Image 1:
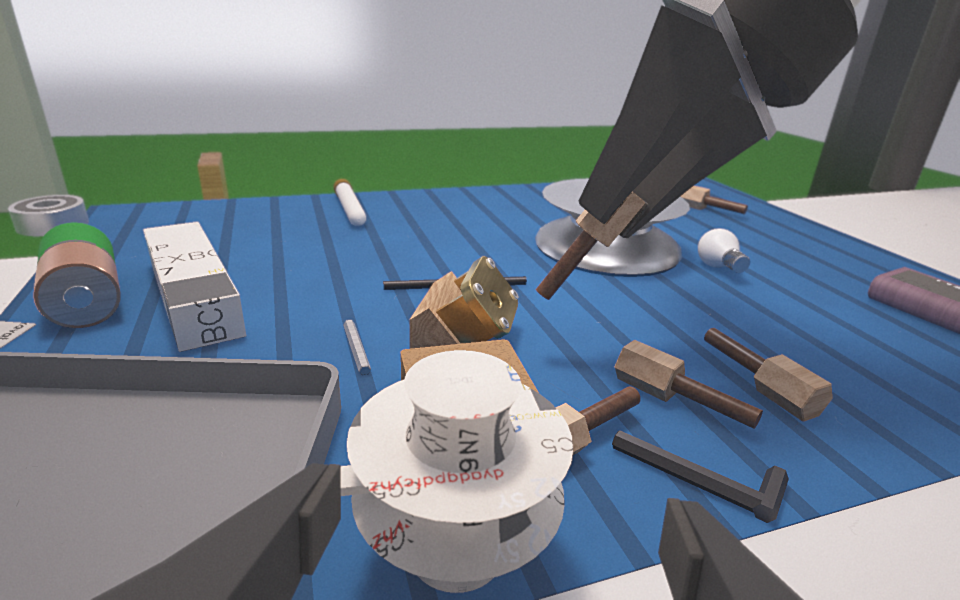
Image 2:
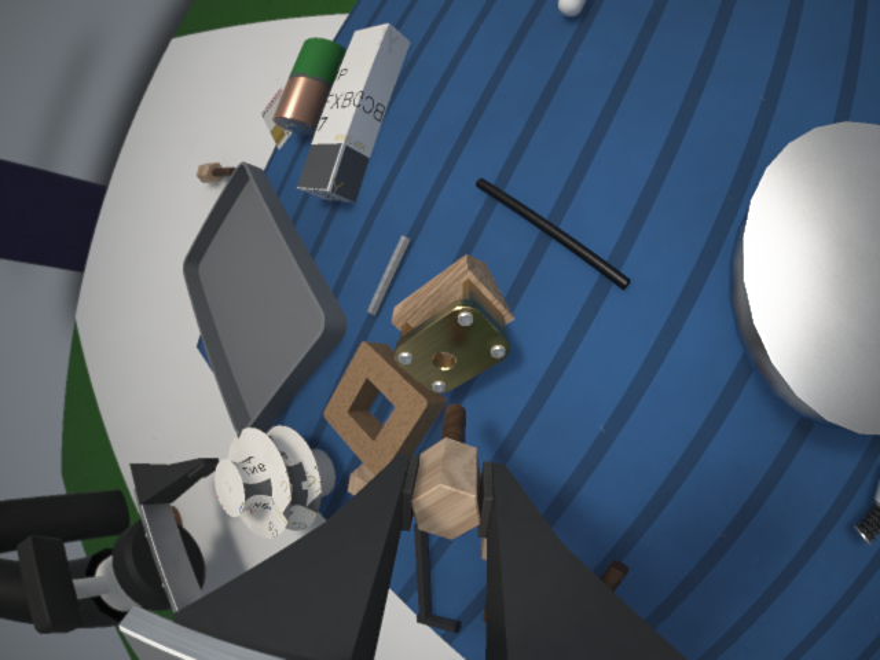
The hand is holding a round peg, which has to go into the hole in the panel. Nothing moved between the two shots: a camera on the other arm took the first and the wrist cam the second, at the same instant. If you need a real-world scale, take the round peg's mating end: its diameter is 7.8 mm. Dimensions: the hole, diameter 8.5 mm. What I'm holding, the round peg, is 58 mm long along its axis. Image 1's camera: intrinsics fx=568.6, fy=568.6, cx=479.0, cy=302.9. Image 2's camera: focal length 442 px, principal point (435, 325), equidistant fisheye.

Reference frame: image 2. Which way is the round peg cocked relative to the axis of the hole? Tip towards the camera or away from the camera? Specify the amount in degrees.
away, 22°
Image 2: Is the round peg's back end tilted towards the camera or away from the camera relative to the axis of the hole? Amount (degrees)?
towards, 22°
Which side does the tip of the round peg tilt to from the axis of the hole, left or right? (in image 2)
right
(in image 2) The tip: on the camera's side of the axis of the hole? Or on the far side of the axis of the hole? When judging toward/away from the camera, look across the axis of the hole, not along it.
far side
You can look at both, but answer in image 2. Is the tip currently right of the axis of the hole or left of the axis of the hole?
right
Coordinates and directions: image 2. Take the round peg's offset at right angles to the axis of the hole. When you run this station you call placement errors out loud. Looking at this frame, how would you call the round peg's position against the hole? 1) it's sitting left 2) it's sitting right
2
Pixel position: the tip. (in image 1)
(542, 294)
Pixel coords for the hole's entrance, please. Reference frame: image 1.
(495, 298)
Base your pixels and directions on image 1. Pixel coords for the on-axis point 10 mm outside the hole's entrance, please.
(513, 288)
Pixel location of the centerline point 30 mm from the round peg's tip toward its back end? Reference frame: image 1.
(585, 241)
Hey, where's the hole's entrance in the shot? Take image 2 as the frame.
(444, 361)
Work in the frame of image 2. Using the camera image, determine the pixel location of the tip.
(455, 413)
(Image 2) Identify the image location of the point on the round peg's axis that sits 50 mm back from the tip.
(447, 496)
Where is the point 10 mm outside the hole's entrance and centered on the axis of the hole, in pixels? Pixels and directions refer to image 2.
(443, 378)
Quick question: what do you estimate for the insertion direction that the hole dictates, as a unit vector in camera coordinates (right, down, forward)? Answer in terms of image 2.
[0.05, -0.60, 0.80]
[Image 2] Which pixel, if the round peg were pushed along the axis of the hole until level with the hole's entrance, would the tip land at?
(456, 375)
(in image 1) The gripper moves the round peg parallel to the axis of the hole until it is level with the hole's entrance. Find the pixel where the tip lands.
(506, 315)
